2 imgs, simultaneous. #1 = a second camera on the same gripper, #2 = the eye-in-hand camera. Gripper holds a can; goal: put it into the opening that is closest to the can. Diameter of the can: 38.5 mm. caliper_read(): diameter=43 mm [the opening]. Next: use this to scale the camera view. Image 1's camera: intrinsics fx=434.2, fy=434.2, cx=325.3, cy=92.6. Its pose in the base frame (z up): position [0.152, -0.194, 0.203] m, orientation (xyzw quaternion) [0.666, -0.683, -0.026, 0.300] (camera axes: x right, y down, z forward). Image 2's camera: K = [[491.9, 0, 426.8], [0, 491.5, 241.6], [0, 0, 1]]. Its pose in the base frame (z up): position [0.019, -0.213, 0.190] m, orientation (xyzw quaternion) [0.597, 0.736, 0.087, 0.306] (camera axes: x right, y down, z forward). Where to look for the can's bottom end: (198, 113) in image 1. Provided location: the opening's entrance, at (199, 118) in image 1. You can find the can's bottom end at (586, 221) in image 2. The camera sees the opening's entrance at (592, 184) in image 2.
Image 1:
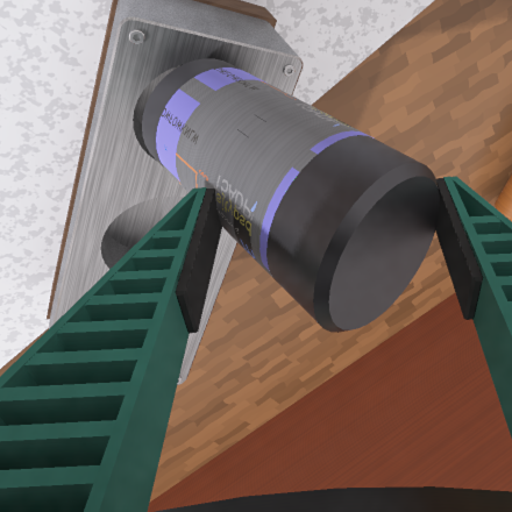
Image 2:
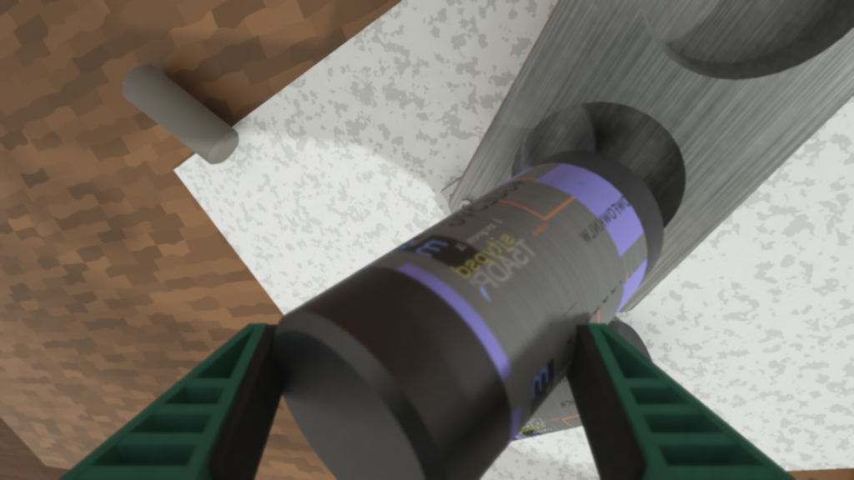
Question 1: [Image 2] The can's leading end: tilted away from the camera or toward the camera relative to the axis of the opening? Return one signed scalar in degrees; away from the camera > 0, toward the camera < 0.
-1

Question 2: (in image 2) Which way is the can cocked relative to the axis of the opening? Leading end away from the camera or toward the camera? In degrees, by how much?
1° toward

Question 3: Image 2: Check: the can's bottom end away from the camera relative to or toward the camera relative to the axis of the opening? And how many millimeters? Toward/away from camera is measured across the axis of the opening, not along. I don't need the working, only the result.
6.7 mm away

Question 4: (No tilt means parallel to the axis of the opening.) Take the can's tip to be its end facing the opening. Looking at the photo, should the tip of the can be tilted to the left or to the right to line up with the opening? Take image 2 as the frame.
To the left.

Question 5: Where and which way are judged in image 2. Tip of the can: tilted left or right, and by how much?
Right by 21°

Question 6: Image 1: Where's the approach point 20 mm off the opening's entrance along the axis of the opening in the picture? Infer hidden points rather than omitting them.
(208, 149)

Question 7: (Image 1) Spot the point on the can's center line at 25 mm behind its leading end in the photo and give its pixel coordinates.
(240, 143)

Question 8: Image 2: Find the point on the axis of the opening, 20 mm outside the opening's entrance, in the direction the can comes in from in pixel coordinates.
(585, 219)

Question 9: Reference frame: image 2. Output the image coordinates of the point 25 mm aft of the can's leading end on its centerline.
(536, 264)

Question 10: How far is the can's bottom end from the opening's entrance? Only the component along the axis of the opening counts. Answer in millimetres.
7.9 mm

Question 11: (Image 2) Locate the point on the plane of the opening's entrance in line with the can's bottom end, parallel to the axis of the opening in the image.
(589, 207)

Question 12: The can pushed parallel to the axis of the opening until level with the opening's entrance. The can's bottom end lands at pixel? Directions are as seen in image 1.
(195, 102)

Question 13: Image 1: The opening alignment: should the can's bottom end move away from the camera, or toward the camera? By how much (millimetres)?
6.7 mm away

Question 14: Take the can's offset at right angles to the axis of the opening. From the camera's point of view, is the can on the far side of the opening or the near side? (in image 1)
The near side
